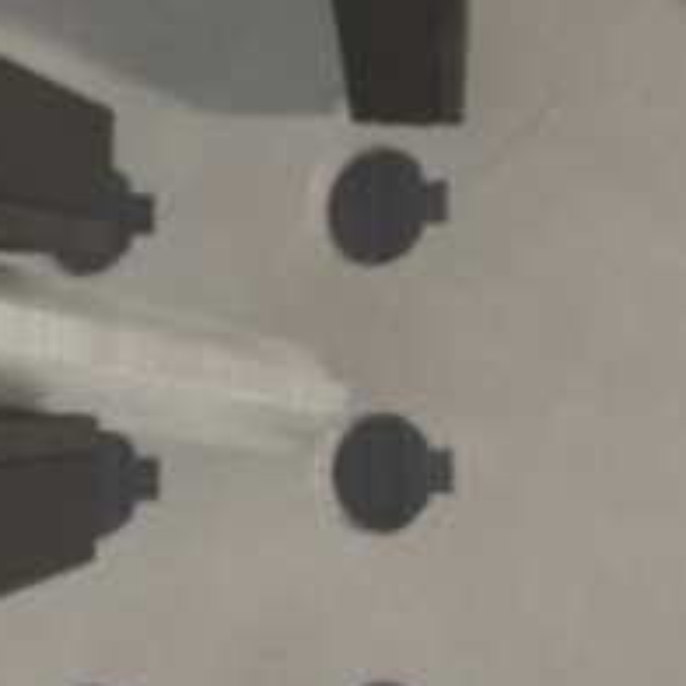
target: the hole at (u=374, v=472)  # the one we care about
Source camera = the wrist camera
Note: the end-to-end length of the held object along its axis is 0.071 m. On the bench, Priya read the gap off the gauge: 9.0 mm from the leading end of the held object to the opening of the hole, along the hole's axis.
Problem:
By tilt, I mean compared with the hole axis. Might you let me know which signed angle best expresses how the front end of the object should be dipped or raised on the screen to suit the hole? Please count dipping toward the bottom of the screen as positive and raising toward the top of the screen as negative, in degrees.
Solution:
-2°
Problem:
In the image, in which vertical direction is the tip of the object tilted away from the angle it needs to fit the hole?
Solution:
Down
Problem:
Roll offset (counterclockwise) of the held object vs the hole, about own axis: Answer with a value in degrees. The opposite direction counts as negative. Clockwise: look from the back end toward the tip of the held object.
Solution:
-4
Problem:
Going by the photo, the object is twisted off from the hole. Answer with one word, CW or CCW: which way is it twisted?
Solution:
CW
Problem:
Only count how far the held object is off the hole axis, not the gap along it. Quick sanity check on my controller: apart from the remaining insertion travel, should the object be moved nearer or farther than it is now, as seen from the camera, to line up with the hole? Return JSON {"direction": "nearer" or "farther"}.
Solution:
{"direction": "nearer"}
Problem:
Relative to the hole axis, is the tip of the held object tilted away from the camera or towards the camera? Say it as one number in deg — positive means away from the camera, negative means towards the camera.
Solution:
-3
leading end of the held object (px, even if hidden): (280, 397)
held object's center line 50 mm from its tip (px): (21, 344)
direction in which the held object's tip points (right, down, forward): [0.21, 0.08, 0.97]
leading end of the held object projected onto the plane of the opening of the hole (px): (309, 400)
